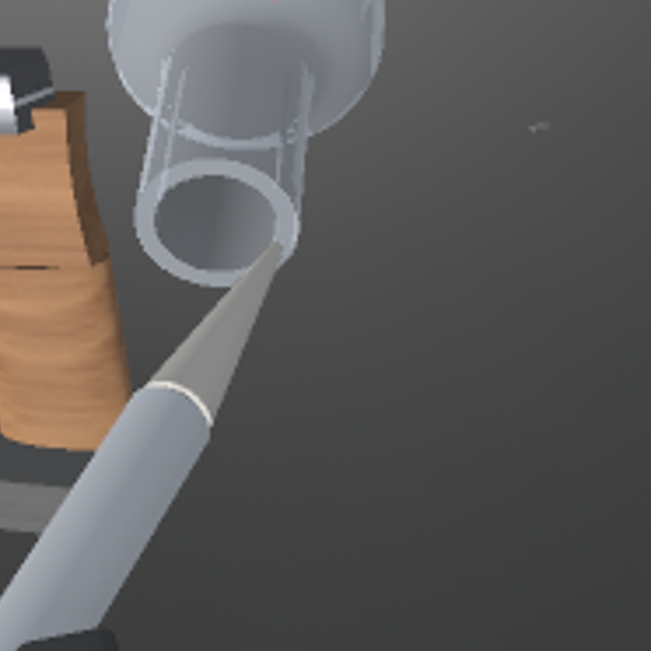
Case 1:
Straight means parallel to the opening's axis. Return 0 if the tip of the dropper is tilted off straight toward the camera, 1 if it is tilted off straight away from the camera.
0
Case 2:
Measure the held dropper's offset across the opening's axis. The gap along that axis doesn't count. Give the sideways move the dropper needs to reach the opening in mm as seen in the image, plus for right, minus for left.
-5.8 mm
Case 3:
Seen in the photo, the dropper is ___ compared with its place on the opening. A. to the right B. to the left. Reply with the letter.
A
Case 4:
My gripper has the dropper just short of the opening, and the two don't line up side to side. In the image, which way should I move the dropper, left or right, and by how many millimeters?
Left, 5.8 mm
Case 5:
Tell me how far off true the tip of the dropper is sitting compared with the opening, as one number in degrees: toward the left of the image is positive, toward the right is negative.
-18°
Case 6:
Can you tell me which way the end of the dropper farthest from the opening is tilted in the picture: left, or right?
Left
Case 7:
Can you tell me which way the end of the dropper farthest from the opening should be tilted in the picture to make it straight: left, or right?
Right
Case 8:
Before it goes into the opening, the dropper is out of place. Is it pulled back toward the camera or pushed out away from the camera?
Pulled back
